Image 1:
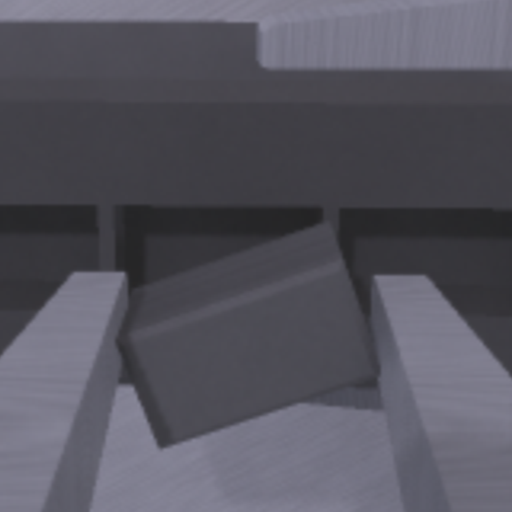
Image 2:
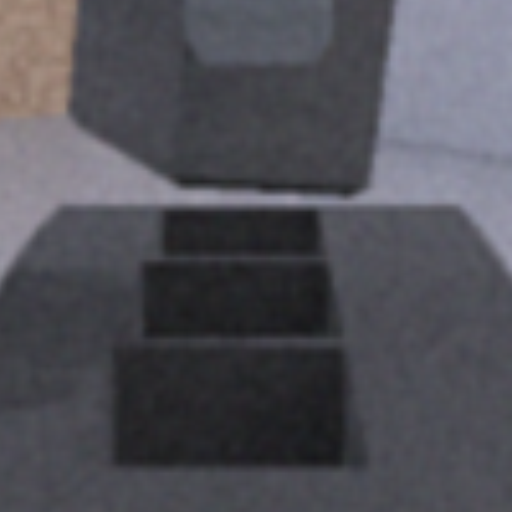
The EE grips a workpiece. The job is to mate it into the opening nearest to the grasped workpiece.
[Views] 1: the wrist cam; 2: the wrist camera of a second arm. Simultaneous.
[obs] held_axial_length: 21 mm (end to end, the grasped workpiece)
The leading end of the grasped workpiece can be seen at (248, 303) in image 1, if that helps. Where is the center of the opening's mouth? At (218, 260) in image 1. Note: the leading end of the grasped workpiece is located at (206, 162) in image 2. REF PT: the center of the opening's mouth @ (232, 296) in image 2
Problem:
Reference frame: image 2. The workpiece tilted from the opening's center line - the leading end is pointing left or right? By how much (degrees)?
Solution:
6.8 deg left
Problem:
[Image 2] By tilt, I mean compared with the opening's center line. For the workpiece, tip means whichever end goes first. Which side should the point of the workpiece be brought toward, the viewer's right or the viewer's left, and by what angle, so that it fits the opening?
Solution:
The viewer's right, 6.8°
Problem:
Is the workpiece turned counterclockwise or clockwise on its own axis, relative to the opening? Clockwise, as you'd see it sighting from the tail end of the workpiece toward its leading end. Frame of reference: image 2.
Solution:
counterclockwise
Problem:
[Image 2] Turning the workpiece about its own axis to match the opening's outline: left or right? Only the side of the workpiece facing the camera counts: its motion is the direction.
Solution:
left
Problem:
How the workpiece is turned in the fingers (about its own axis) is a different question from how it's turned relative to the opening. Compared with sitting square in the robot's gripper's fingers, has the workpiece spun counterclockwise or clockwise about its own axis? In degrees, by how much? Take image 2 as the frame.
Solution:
20.4 deg counterclockwise
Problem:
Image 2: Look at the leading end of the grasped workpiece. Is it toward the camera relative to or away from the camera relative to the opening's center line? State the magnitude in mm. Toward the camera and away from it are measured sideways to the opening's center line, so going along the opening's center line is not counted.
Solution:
4 mm toward
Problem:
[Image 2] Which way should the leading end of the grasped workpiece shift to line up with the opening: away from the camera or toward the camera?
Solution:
away
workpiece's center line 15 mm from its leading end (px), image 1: (248, 341)
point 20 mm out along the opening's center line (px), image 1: (212, 323)
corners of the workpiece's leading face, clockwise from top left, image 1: (141, 292), (324, 228), (355, 315), (175, 376)
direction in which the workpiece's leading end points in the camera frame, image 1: [0.02, -0.24, 0.97]
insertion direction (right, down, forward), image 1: [0.02, -0.35, 0.94]
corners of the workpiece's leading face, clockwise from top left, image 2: (80, 129), (228, 140), (350, 199), (178, 188)
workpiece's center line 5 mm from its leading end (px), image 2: (214, 88)
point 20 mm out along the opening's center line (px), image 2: (231, 10)
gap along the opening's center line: 10 mm
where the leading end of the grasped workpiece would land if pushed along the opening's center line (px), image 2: (207, 307)
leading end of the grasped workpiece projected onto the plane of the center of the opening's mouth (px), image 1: (248, 273)
